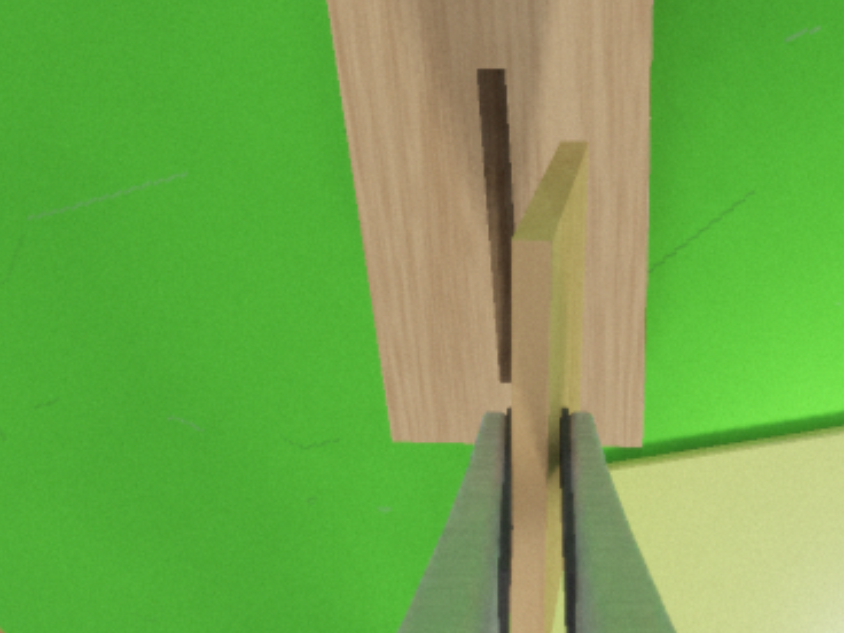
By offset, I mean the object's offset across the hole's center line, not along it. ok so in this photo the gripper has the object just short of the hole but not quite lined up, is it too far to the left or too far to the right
too far to the right
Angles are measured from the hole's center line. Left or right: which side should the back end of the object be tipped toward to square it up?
Right
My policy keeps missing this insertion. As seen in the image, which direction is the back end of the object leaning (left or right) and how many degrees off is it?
Left, 2.5 degrees
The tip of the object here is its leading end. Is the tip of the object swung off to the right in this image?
Yes.
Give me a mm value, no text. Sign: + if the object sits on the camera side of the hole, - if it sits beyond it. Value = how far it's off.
-3.4
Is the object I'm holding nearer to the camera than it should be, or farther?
It's farther than it should be.
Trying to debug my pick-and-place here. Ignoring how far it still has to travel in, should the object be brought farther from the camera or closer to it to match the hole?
Closer
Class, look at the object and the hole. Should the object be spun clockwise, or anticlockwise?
anticlockwise
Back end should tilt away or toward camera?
away
